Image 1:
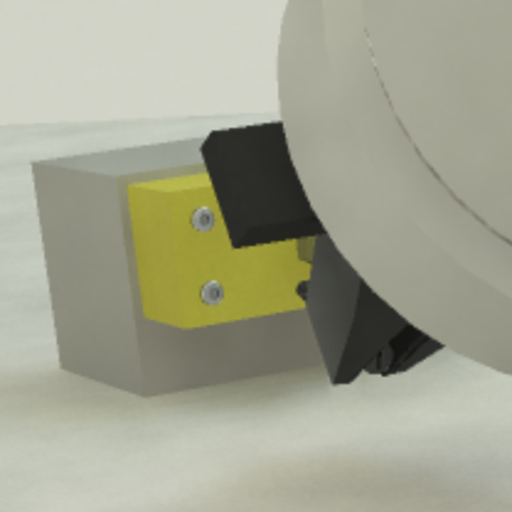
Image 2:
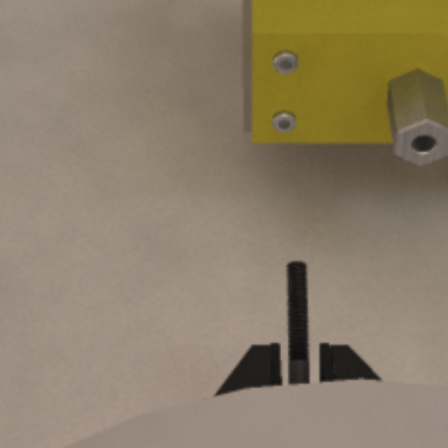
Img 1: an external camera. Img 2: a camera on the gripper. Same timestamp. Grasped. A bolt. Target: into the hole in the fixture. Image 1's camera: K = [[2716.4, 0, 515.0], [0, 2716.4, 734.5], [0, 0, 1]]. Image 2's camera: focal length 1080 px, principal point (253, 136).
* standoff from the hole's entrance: 24.2 mm
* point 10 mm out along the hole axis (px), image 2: (431, 188)
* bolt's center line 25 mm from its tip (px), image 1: (373, 354)
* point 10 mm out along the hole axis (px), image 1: (377, 251)
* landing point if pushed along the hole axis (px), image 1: (243, 274)
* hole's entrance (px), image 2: (423, 144)
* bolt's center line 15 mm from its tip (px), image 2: (299, 365)
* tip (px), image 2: (296, 264)
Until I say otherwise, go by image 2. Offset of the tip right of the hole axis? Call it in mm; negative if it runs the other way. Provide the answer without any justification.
-21.1
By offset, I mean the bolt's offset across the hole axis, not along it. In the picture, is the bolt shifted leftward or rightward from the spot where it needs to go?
It's shifted leftward.
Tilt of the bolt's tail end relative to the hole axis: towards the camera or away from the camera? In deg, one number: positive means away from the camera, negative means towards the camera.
19
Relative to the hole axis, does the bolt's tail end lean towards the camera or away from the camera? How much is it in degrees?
away, 19°
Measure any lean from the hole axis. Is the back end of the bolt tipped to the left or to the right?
left
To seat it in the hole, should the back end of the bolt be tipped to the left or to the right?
right
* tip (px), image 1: (303, 288)
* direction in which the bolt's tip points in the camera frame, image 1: [-0.49, -0.53, 0.69]
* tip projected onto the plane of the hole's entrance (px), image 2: (292, 152)
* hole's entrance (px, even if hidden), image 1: (352, 246)
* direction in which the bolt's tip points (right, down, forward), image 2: [0.00, -0.87, 0.50]
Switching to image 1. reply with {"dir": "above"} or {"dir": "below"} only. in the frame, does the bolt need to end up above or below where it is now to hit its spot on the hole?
{"dir": "above"}
